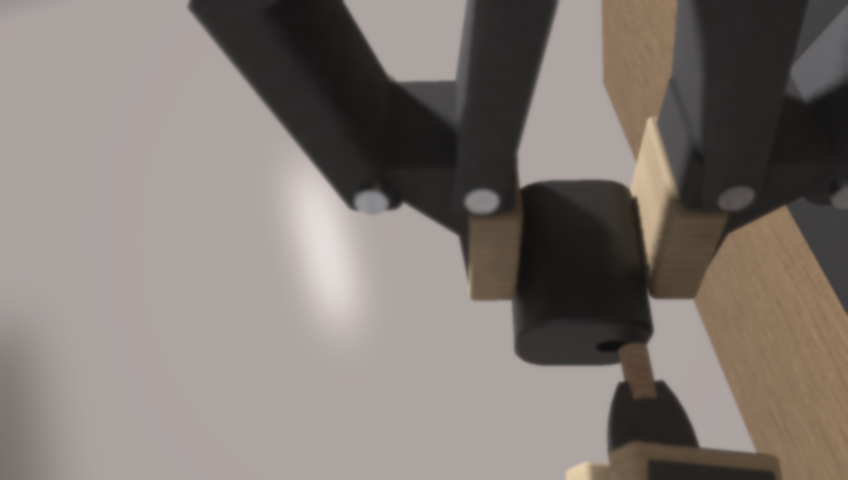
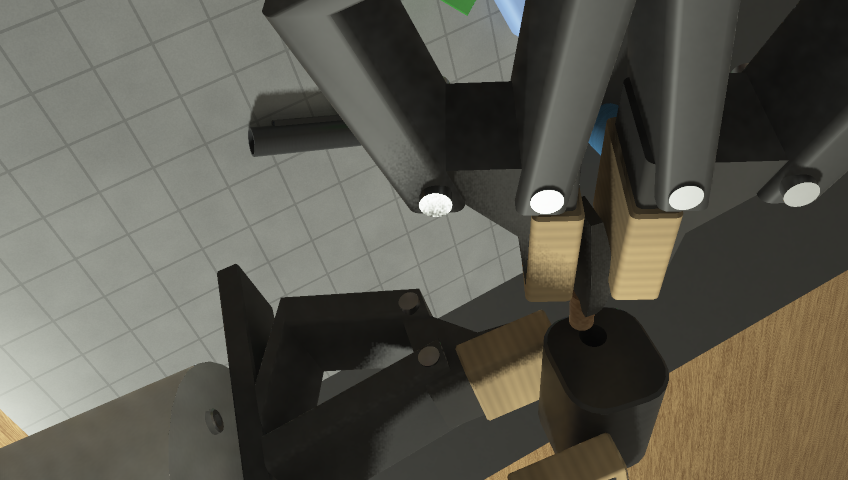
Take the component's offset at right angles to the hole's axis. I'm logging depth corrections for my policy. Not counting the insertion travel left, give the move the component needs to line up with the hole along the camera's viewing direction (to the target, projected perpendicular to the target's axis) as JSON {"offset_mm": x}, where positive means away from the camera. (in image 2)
{"offset_mm": -2.1}
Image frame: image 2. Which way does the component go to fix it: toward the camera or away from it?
Toward the camera, 2.1 mm.
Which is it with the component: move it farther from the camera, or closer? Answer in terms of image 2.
Move it closer to the camera, 2.1 mm.
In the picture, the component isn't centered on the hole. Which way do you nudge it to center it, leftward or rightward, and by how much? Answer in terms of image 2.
Rightward, 2.5 mm
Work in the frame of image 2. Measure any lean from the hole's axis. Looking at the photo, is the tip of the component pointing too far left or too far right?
It's pointing too far right.
